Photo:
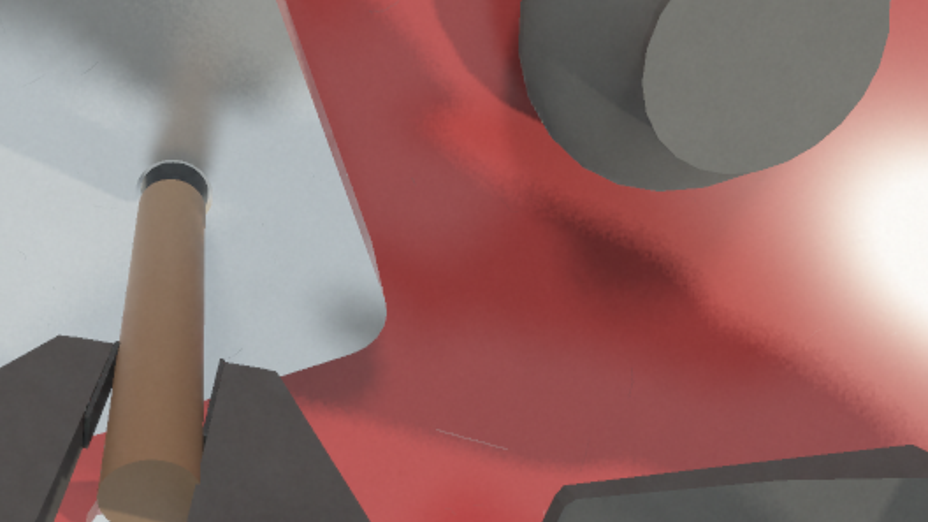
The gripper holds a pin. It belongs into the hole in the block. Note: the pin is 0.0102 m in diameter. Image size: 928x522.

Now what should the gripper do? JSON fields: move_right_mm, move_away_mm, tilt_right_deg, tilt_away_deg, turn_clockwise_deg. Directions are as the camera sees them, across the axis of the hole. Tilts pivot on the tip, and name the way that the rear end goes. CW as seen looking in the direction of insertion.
{"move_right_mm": 0.1, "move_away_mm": 0.3, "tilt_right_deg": -2, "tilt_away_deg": 1, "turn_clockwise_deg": 0}

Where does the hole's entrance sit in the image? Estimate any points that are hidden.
(174, 194)

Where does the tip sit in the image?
(172, 208)

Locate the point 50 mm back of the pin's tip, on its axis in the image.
(156, 417)

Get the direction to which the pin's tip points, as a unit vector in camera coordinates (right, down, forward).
[-0.18, -0.54, 0.82]

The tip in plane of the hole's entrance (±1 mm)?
No

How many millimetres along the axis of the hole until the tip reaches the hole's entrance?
6 mm

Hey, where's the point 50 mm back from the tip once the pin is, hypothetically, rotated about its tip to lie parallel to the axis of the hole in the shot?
(140, 420)

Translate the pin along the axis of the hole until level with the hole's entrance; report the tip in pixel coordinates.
(174, 192)

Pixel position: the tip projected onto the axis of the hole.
(172, 210)

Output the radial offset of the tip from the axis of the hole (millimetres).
0 mm
